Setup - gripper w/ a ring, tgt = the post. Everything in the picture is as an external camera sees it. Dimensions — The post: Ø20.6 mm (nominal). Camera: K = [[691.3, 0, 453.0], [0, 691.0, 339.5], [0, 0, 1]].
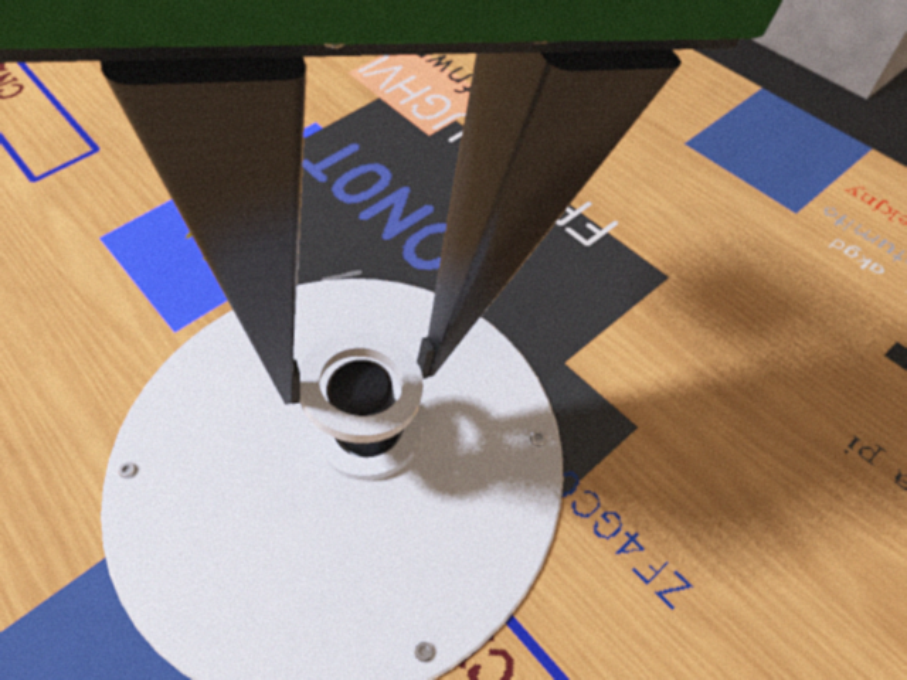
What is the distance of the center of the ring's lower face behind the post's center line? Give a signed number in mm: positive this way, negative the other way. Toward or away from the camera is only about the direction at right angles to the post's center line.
-5
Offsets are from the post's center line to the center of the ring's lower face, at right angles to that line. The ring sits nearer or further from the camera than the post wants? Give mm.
Nearer, 5 mm.
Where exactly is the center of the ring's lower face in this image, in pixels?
(360, 389)
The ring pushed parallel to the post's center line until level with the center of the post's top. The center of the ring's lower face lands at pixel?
(362, 397)
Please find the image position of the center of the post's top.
(358, 384)
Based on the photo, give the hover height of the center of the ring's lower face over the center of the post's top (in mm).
5
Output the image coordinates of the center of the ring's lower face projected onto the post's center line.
(356, 376)
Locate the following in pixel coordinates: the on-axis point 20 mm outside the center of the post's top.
(350, 349)
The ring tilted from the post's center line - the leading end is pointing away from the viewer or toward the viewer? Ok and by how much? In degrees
2 degrees toward
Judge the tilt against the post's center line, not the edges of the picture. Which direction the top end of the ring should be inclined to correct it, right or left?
It should be inclined to the left.
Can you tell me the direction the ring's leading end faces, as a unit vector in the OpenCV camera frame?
[-0.18, 0.61, 0.77]
